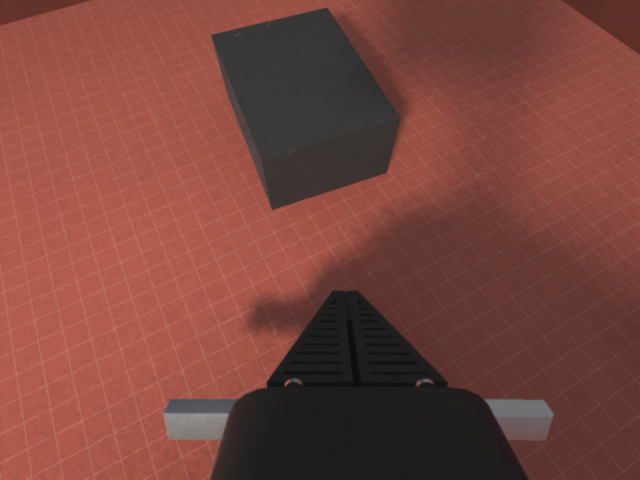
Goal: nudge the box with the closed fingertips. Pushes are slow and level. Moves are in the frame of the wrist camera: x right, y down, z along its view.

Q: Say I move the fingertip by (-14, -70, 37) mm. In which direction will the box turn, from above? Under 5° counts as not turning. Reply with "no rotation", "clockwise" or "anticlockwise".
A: no rotation
